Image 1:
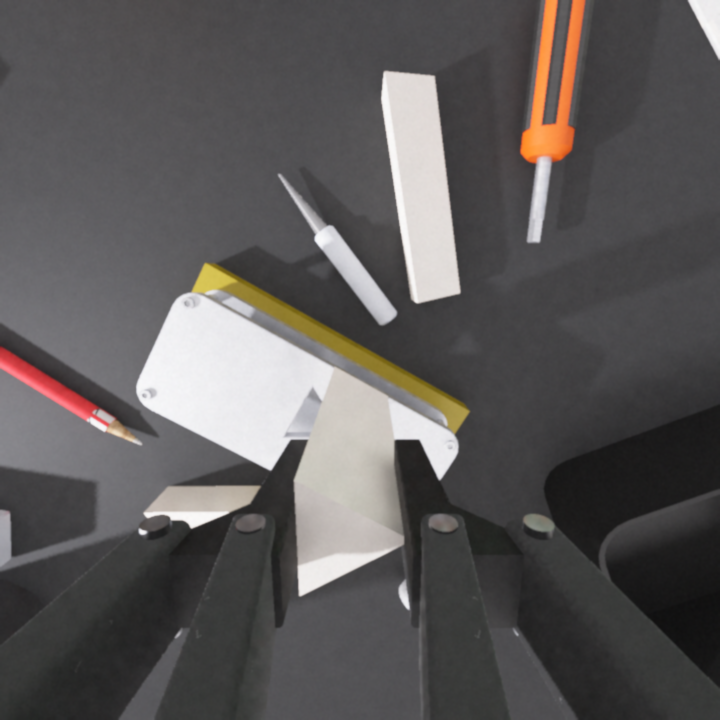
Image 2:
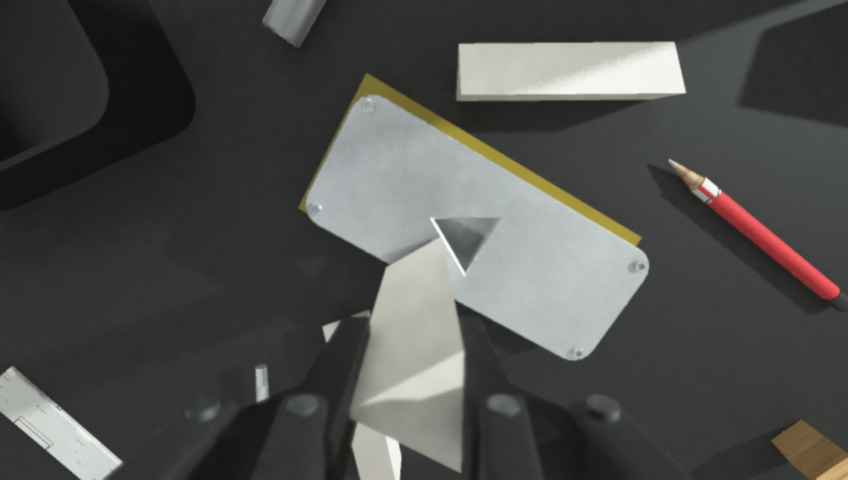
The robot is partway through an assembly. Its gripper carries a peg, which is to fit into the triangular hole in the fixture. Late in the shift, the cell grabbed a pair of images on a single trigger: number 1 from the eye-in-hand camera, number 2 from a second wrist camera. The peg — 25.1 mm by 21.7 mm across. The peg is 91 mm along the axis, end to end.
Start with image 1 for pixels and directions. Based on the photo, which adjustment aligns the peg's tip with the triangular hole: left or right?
Left

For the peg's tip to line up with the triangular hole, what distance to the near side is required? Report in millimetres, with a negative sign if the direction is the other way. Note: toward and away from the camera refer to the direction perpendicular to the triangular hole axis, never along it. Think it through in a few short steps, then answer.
Image 1: tip at (352, 396), triangular hole at (313, 420)
Image 2: tip at (423, 267), triangular hole at (465, 237)
Let g be the gap along the axis, d the offset away from image 1's camera, and s the offset to the right in image 1
s ≈ 13.2 mm
In image 1 it looks -14.6 mm out along the axis: 0.38 g + 0.92 d - 0.09 s = -14.6
In image 2 it looks 4.0 mm out along the axis: 0.24 g - 0.75 d - 0.61 s = 4.0
Solving: g = 2.0 mm, d = -15.4 mm
=> -15.4

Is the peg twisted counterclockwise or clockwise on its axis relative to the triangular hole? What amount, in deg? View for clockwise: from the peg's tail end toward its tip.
Counterclockwise, 30°
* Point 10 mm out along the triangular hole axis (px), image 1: (310, 429)
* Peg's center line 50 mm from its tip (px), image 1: (346, 448)
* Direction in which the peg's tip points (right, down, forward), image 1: [0.00, -0.23, 0.97]
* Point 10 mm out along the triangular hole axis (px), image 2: (468, 243)
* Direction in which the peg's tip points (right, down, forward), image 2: [0.00, -0.23, 0.97]
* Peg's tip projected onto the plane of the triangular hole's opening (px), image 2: (423, 265)
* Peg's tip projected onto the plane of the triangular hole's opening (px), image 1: (352, 394)
